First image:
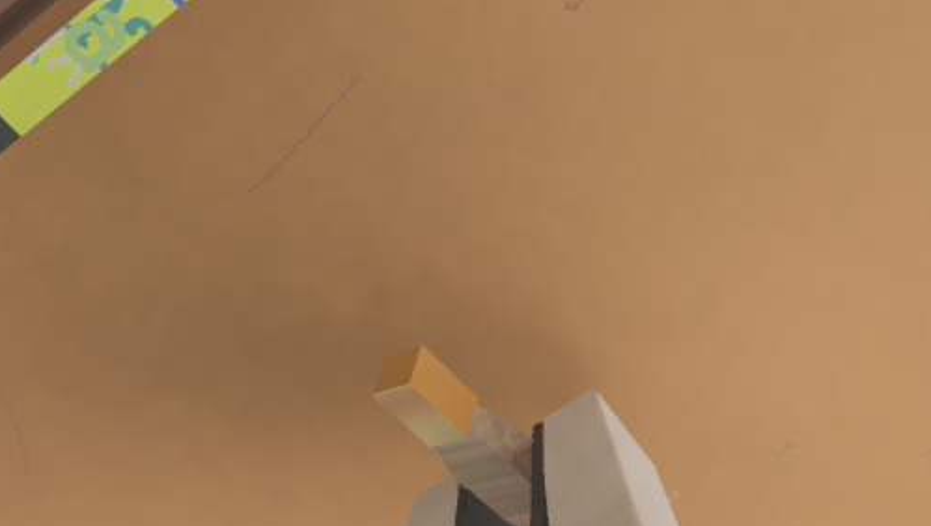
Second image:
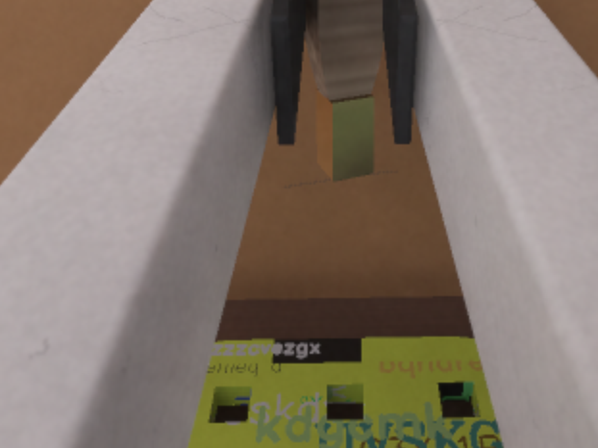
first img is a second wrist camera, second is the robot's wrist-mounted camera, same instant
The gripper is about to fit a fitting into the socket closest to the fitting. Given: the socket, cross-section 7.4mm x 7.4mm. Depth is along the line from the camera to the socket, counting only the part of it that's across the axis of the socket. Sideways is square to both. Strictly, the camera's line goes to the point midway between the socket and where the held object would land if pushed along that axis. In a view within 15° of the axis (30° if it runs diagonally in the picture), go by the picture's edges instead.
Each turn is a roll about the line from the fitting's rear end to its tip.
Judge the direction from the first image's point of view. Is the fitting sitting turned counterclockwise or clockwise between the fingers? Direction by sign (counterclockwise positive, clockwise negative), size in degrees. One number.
-23

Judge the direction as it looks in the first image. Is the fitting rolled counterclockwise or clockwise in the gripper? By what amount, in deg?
23° clockwise

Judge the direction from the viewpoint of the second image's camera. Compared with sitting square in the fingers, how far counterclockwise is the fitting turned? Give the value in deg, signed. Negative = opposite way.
23
